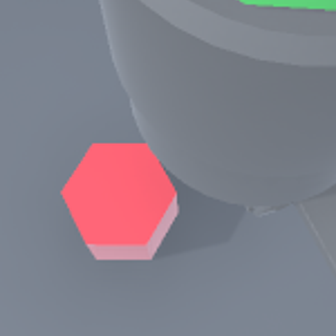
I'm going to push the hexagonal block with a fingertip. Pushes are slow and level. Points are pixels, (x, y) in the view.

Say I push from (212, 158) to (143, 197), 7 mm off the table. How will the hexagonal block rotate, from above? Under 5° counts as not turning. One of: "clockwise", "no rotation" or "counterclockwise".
no rotation
